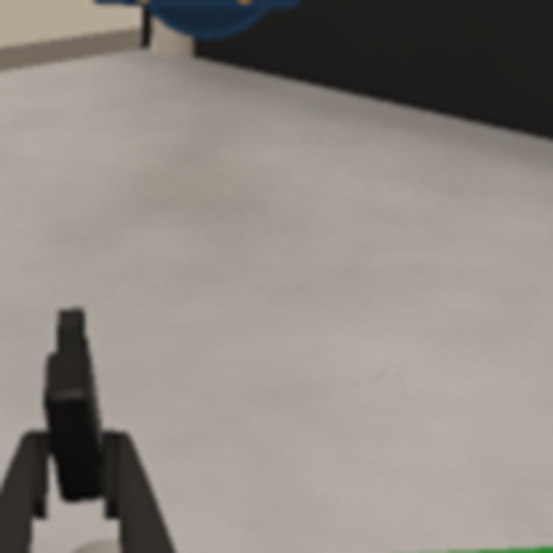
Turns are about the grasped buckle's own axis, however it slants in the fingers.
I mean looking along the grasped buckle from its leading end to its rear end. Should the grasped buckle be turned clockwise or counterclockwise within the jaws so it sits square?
Counterclockwise
